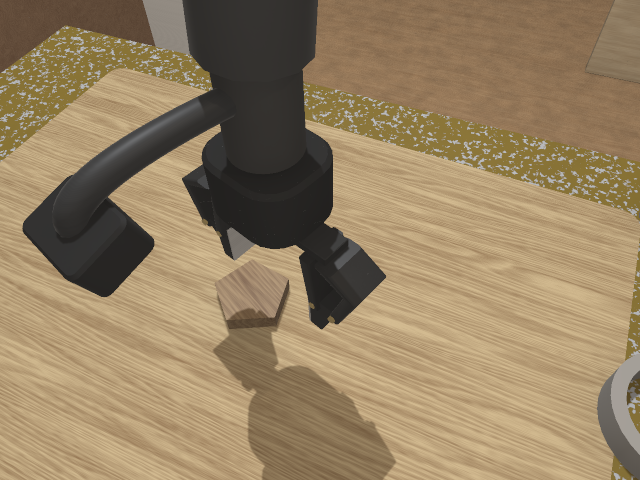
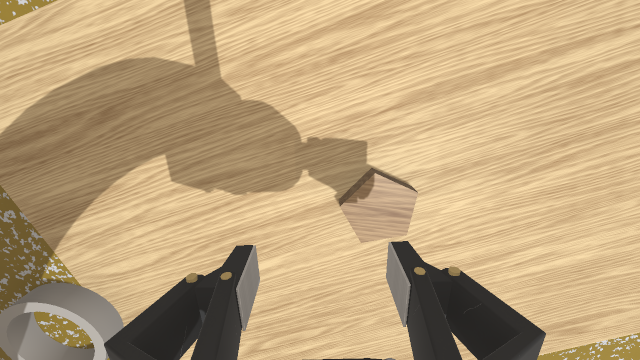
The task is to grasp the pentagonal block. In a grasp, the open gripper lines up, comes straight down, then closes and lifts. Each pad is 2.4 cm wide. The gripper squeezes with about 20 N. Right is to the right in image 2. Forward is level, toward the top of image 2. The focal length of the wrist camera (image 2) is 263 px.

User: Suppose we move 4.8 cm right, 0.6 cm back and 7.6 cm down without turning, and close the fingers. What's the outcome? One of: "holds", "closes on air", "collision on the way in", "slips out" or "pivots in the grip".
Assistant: holds

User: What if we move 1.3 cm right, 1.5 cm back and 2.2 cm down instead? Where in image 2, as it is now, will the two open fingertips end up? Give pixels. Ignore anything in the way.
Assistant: (286, 260) and (396, 257)

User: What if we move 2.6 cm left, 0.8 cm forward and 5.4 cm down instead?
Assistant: (237, 207) and (334, 204)

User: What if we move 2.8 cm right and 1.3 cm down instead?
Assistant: (309, 248) and (428, 245)

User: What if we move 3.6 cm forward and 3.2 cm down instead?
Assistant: (264, 181) and (379, 178)
